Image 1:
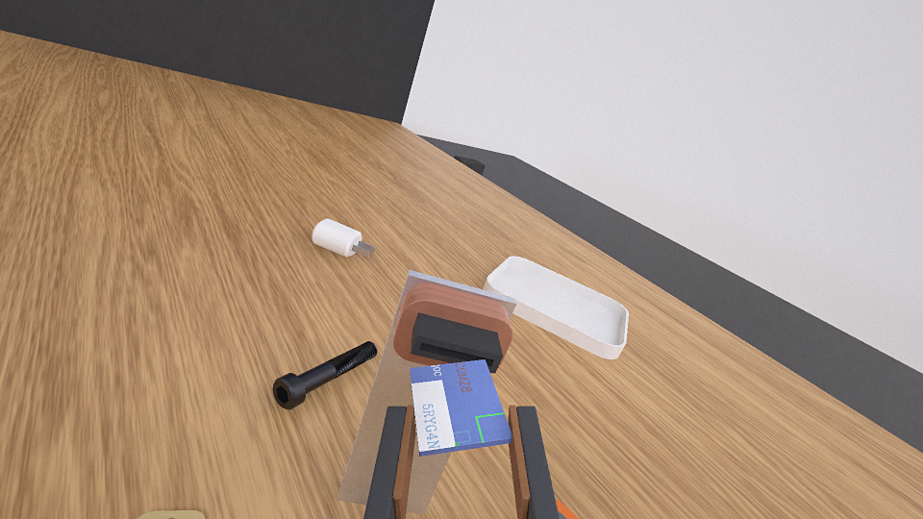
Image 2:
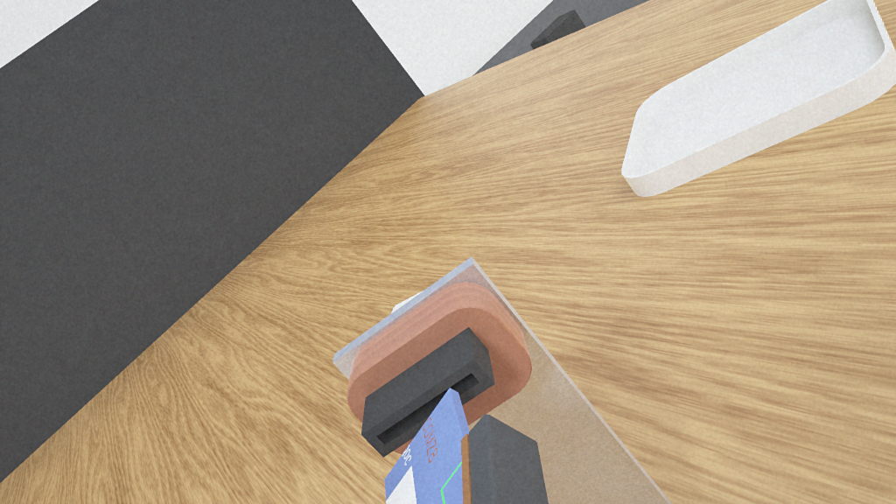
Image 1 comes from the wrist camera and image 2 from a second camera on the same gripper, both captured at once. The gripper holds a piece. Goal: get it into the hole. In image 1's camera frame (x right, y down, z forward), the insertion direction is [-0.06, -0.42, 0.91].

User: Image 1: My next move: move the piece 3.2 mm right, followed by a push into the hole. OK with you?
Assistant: Not yet. Swing the piece's back end 6.8° left, pivoting on its leading end. Twist it 18.5° clockwise, as seen from its back end. Then make that move, and guide it straight in.

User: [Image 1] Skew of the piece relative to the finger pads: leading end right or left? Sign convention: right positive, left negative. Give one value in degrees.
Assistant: -10.2

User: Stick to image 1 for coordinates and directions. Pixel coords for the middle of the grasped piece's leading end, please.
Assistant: (447, 365)

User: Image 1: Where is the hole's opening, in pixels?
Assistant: (457, 355)

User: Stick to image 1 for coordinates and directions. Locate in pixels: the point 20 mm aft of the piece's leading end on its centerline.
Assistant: (458, 412)

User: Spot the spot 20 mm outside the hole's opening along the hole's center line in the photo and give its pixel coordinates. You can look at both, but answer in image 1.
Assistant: (460, 398)

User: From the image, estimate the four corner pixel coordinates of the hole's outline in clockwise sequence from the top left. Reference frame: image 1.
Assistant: (421, 342), (494, 360), (491, 366), (419, 349)

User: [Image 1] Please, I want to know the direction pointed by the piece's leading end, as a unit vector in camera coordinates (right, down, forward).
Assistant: [-0.18, -0.43, 0.89]

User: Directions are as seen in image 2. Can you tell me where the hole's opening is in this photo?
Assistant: (427, 409)

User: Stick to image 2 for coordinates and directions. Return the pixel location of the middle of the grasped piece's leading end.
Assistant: (420, 435)

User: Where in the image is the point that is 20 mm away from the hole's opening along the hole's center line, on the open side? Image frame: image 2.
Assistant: (429, 474)

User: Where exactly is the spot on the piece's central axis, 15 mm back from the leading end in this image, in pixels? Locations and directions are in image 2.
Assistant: (428, 480)

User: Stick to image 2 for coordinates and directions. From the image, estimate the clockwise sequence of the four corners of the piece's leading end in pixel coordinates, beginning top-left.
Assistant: (449, 387), (458, 392), (393, 482), (384, 478)

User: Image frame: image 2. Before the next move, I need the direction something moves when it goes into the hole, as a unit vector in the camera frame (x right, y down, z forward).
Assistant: [-0.04, -0.37, 0.93]

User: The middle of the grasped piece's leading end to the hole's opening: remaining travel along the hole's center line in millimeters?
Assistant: 4.8 mm

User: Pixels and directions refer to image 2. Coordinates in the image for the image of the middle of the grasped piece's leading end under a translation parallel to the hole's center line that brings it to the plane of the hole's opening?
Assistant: (420, 421)

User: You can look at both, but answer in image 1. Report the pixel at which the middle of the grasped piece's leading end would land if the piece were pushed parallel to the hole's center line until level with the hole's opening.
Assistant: (447, 356)

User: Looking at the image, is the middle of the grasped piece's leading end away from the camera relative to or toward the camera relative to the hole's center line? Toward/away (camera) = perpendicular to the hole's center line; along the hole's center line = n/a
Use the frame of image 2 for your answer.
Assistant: Away
